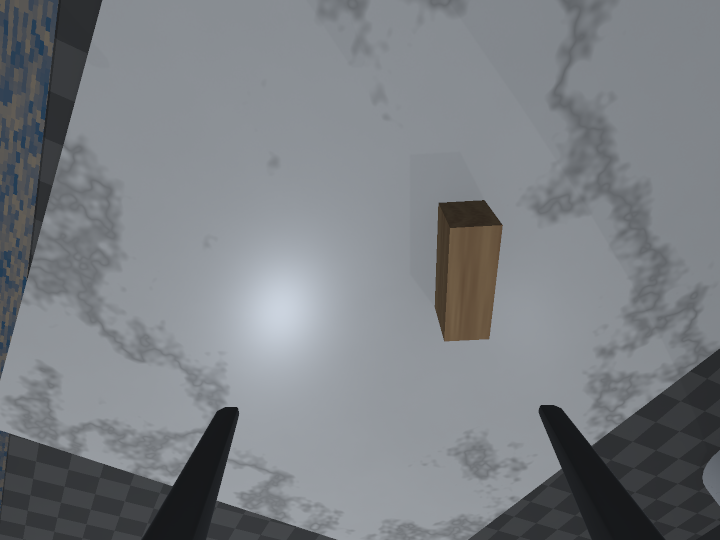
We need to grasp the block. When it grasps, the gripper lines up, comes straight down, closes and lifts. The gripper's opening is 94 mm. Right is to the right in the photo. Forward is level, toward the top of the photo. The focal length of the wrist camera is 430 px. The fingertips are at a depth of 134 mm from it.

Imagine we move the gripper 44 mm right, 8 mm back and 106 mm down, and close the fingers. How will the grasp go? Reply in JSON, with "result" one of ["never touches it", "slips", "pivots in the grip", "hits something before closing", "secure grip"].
{"result": "secure grip"}

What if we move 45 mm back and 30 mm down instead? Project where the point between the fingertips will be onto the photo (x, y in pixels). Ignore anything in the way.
[380, 429]

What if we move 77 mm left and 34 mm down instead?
[180, 342]

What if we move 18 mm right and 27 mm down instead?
[433, 351]
